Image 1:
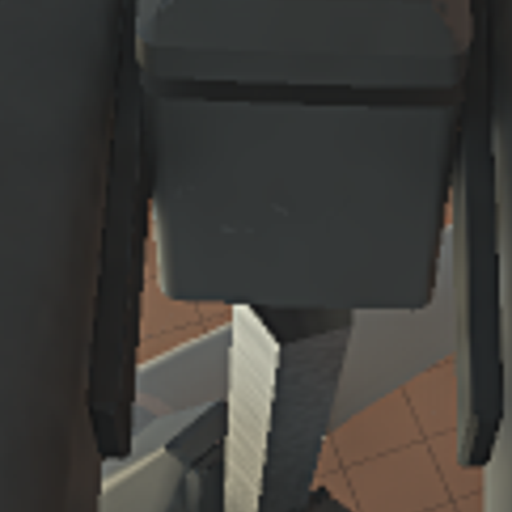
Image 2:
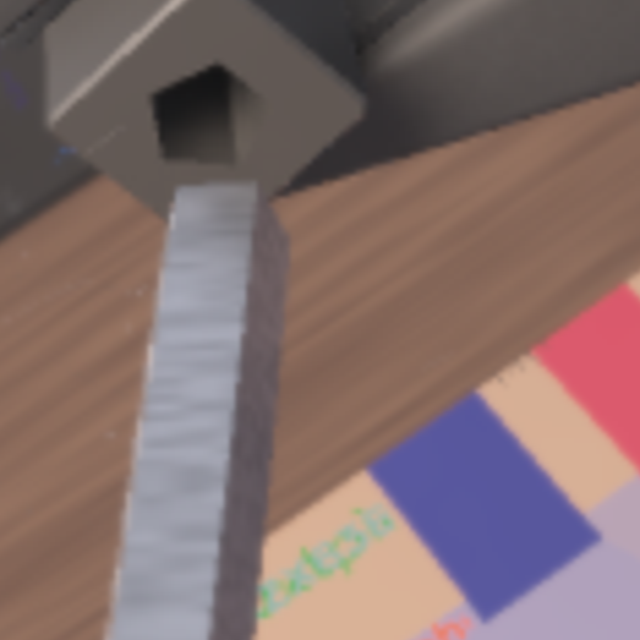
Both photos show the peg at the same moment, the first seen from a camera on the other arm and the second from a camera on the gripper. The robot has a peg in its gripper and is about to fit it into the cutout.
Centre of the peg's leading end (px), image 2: [224, 227]
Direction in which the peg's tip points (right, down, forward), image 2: [0.14, -0.66, 0.74]
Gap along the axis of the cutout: 12.4 mm
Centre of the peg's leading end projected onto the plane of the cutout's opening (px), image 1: [302, 193]
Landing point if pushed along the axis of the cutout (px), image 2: [210, 119]
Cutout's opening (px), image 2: [208, 118]
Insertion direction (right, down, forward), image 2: [0.00, -0.58, 0.81]
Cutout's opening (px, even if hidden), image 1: [301, 193]
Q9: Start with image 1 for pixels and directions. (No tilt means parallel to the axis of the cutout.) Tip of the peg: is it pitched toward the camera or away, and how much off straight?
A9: Toward, 10°
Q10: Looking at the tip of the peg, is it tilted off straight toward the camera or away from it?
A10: Toward
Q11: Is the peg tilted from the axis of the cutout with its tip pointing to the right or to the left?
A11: Right
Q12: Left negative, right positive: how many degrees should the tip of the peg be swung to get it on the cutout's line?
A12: -2°
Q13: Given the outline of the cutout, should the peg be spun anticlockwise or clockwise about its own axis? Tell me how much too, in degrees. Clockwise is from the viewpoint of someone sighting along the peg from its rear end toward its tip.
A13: Anticlockwise, 20°
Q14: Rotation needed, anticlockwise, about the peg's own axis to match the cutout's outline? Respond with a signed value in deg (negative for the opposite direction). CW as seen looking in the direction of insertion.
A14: 20
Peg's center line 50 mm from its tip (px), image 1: [274, 454]
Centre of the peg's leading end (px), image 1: [300, 289]
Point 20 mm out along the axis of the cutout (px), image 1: [296, 340]
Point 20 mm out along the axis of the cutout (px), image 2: [232, 301]
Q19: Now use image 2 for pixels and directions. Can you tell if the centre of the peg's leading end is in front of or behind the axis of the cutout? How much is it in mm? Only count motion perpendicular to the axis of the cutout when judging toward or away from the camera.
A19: Behind, 0.1 mm
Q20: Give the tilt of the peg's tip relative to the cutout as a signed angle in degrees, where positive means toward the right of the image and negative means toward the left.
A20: +9°
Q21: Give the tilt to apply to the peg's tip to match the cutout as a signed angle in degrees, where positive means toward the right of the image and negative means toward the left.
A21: -9°
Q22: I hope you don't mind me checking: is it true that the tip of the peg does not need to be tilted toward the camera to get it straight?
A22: Yes
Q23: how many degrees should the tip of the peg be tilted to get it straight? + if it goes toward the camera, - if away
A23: -5°
